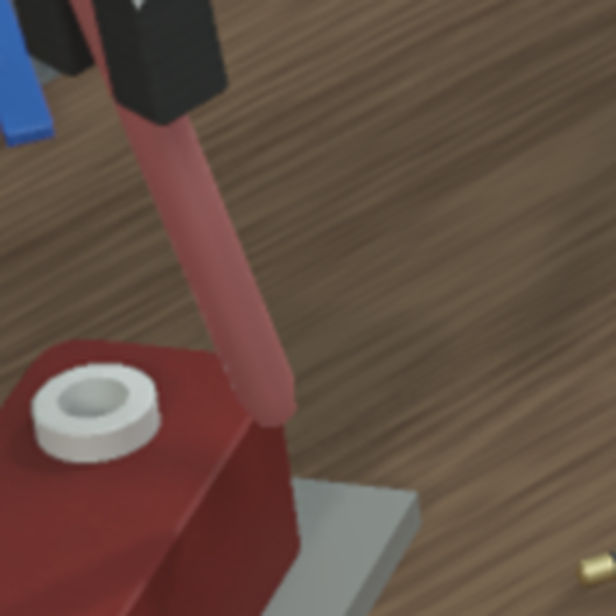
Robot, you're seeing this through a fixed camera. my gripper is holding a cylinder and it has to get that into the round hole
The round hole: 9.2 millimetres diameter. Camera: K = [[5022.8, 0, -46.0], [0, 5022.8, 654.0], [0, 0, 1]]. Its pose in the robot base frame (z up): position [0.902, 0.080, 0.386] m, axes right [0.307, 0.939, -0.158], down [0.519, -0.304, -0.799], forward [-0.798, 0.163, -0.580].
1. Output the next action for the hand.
Tilt the cylinder's rear end 11° right and 7° away from the camera, pivoting on its lower end. Move the cylinder 21.6 mm left and 21.1 mm away from the camera. Then push it straight in.
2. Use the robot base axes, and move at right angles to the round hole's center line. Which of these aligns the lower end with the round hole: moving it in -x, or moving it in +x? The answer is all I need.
-x
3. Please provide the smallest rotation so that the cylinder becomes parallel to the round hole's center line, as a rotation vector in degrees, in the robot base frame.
[-12, -4, 0]
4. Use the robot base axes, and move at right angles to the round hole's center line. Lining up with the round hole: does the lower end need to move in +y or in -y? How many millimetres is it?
-y, 15.3 mm
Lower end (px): [275, 412]
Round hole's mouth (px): [93, 397]
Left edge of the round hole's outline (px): [56, 403]
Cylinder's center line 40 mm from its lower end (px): [172, 163]
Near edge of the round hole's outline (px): [95, 417]
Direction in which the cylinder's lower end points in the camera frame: [0.33, 0.68, 0.65]
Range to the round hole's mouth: 62.5 cm
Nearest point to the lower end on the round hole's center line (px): [84, 347]
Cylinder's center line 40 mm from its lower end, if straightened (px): [232, 125]
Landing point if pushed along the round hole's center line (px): [282, 463]
